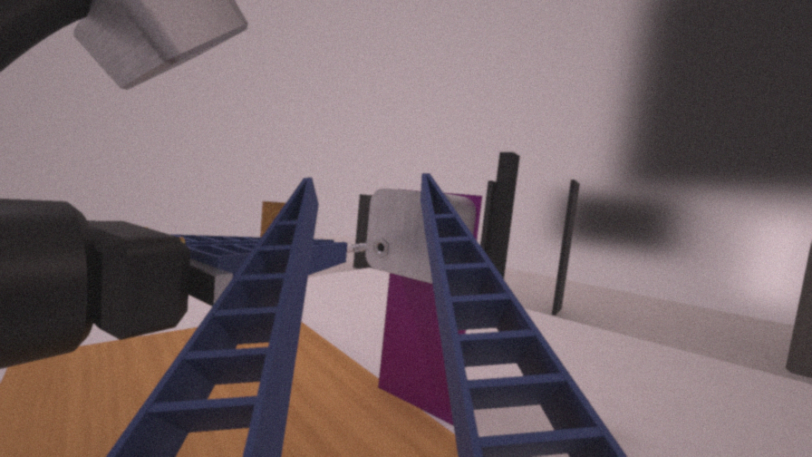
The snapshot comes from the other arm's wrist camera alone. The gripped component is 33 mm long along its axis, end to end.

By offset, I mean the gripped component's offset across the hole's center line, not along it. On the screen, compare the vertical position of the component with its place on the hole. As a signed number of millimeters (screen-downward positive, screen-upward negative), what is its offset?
-1.5 mm
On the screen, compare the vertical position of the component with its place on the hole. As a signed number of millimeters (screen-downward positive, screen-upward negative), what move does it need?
+1.5 mm
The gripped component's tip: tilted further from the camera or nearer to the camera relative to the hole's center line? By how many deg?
0°
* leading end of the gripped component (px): (365, 247)
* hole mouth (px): (380, 247)
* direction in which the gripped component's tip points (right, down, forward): [0.55, -0.01, 0.84]
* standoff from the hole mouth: 18.2 mm
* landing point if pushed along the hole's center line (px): (380, 245)
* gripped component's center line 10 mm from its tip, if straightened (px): (356, 248)
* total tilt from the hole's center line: 0°
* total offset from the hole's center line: 1.7 mm
